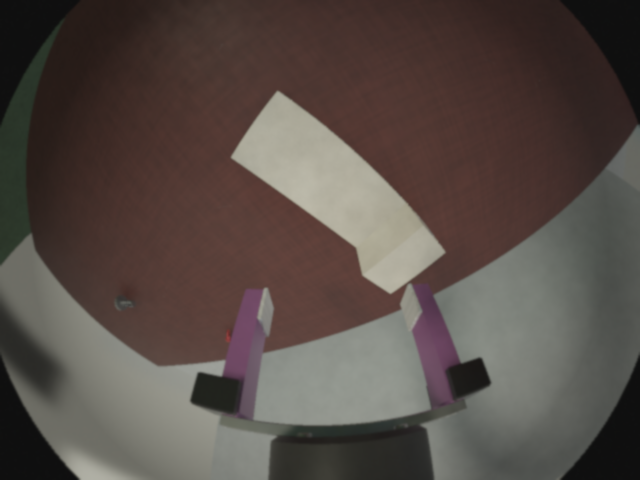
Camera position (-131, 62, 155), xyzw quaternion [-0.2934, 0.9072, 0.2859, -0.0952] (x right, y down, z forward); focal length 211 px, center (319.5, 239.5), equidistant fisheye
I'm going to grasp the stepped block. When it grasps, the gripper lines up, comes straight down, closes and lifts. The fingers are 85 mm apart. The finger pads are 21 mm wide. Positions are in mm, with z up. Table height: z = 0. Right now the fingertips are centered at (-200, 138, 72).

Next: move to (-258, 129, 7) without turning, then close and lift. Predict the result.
A finger catches its edge, and pushes it aside.

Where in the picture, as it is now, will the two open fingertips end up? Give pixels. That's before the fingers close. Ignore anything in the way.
(343, 262) and (425, 259)

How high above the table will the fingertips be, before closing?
7 mm
